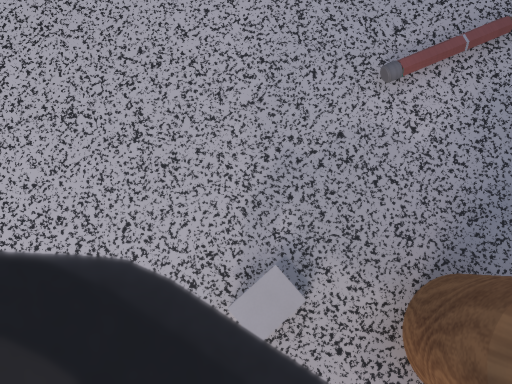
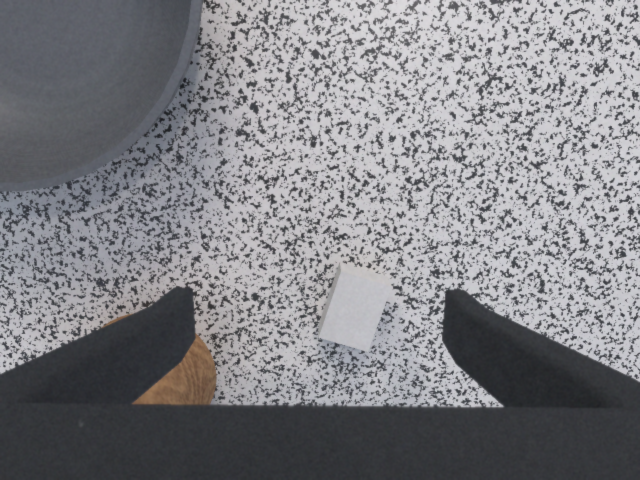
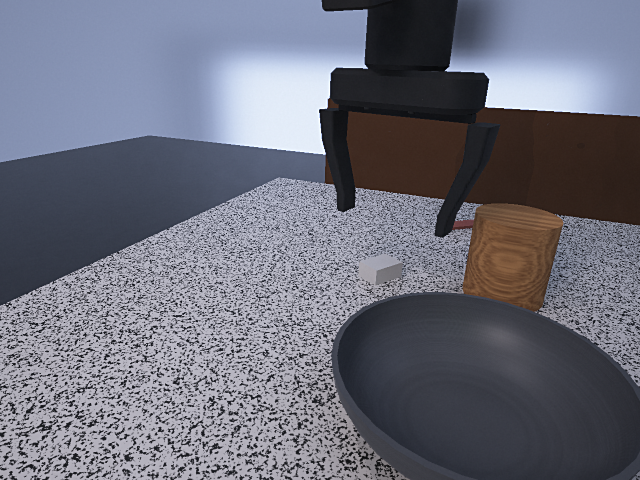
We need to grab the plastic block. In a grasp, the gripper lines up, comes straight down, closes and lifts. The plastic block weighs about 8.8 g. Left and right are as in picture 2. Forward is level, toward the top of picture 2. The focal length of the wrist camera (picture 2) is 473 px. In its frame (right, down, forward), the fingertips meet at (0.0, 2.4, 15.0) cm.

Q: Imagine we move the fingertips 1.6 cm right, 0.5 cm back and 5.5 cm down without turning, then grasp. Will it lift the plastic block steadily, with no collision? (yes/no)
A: yes
